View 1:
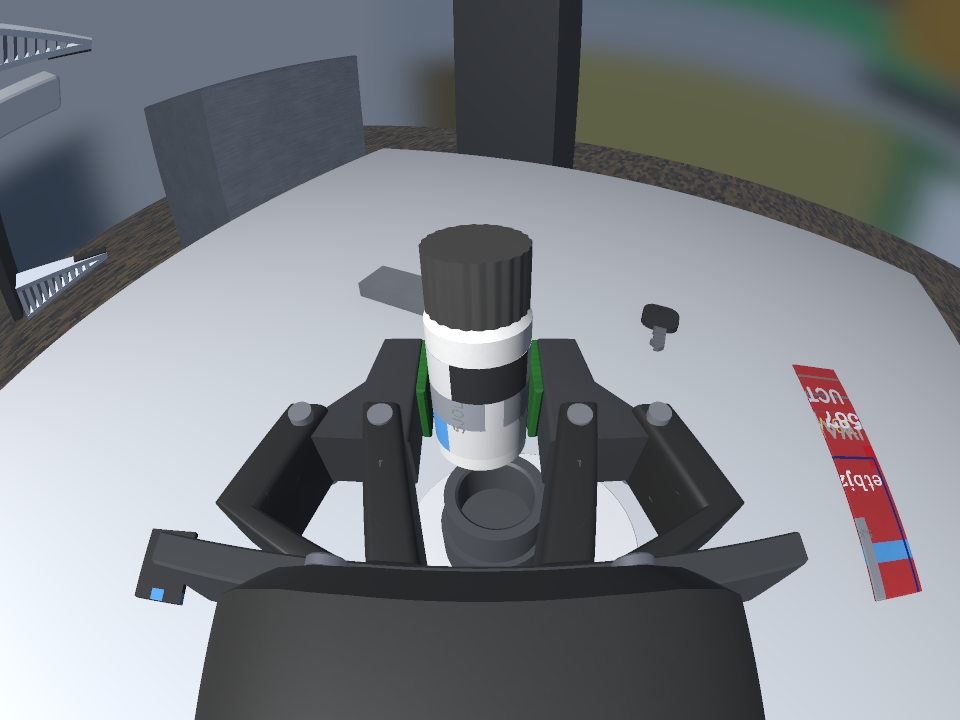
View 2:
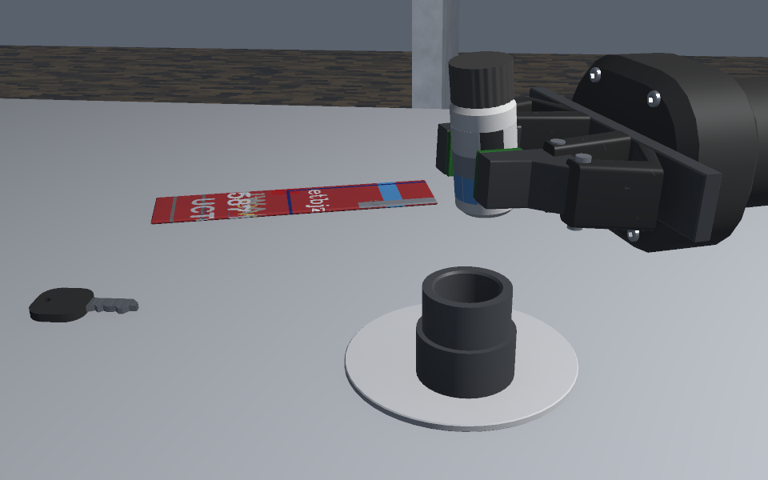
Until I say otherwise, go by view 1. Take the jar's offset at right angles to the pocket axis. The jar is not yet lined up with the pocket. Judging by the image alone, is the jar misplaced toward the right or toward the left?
Toward the left
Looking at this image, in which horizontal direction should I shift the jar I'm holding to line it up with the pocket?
To the right.
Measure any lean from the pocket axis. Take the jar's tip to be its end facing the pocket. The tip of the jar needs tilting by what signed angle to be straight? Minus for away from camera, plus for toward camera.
-5°
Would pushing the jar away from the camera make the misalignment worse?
No
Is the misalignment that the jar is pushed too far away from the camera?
No
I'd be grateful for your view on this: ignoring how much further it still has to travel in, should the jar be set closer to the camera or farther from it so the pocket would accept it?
farther
